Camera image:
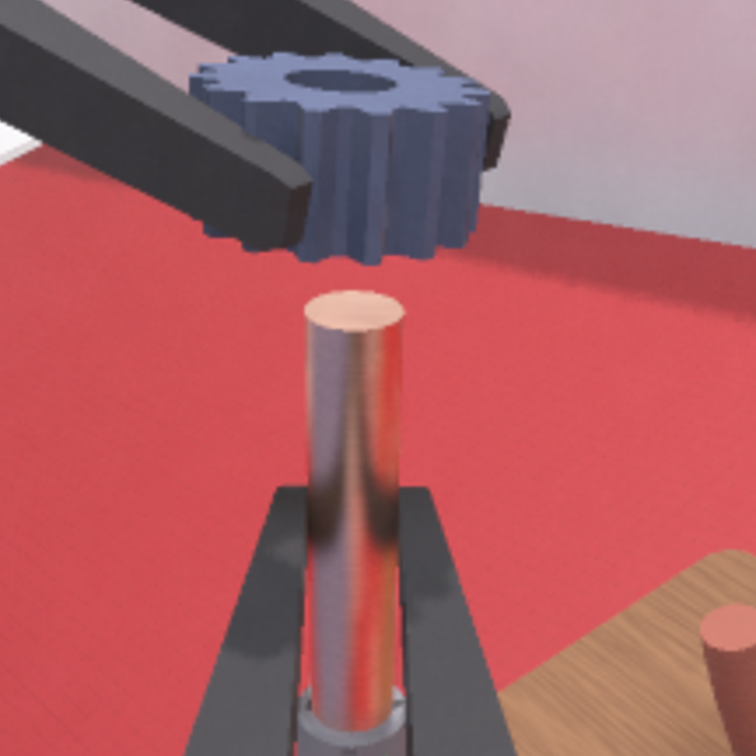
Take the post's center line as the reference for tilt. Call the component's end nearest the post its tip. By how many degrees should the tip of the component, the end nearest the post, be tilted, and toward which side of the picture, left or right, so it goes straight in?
3° to the right

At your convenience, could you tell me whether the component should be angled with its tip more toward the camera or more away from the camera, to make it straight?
Away

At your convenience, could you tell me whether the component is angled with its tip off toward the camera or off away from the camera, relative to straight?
Toward

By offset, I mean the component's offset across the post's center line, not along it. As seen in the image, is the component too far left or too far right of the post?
Too far left

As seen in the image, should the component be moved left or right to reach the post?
Right
